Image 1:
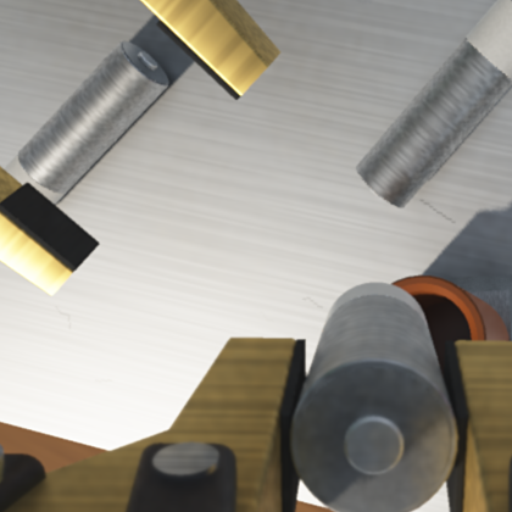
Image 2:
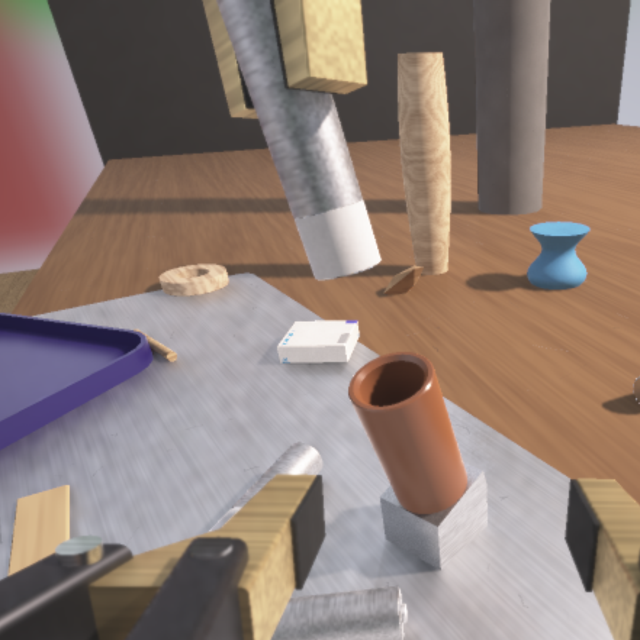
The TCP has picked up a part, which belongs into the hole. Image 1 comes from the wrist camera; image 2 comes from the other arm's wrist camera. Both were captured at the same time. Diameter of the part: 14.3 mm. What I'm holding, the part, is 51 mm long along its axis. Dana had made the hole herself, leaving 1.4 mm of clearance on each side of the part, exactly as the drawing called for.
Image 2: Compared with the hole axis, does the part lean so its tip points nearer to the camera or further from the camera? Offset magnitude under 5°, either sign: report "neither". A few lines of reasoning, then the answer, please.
If it were straight, the part would be seen about 64° from end-on
It's seen about 82° from end-on
Its rear end leans 82 - 64 = 18° further from the camera, so its tip points nearer to the camera
=> Nearer
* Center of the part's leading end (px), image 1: [375, 332]
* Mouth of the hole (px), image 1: [420, 340]
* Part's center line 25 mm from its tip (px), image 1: [375, 374]
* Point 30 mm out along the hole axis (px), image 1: [380, 334]
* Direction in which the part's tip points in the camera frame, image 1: [-0.03, -0.12, 0.99]
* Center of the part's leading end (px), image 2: [348, 270]
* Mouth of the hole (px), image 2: [390, 379]
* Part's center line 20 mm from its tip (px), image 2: [315, 168]
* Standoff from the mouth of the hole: 31.2 mm
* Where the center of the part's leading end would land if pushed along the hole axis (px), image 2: [391, 380]
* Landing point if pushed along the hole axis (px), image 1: [418, 339]

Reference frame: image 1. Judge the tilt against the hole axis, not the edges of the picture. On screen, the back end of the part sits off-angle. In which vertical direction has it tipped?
Down

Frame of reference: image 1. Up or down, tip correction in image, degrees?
Down 13°
